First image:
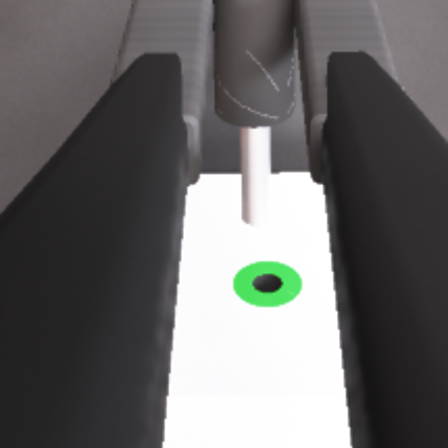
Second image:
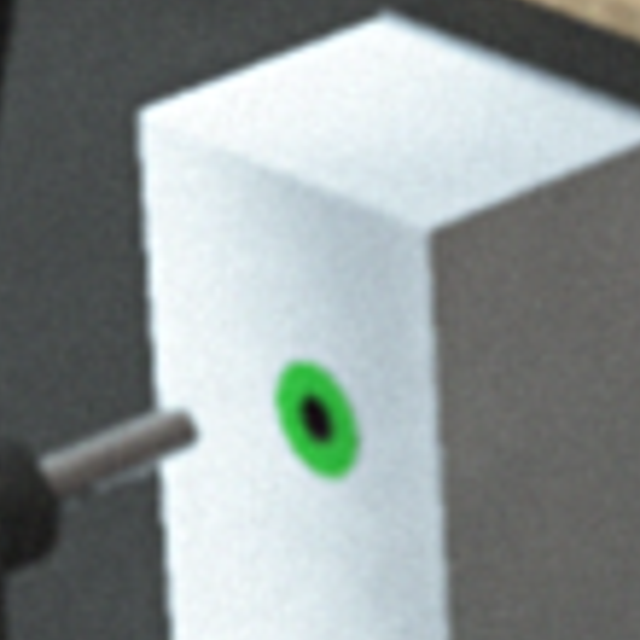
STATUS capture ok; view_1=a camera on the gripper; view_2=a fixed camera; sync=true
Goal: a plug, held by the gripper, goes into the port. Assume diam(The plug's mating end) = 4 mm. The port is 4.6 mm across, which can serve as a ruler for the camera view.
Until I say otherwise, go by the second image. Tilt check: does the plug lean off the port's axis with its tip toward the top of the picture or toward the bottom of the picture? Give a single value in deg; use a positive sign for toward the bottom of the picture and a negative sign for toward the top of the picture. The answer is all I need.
0
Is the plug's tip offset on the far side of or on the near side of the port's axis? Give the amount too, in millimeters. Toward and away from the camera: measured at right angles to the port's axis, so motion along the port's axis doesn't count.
near side, 4.3 mm
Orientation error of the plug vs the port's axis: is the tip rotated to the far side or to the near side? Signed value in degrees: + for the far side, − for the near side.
0
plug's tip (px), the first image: x=255, y=220
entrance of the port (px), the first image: x=267, y=283
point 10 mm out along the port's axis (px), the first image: x=267, y=226
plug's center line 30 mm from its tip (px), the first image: x=253, y=26
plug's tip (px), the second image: x=189, y=425
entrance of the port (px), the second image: x=316, y=419
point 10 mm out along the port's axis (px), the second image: x=224, y=459
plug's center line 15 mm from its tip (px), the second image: x=46, y=485
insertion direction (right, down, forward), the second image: [0.70, -0.28, 0.66]
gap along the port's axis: 14.9 mm
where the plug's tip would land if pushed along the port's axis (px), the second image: x=327, y=367
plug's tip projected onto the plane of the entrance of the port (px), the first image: x=256, y=308
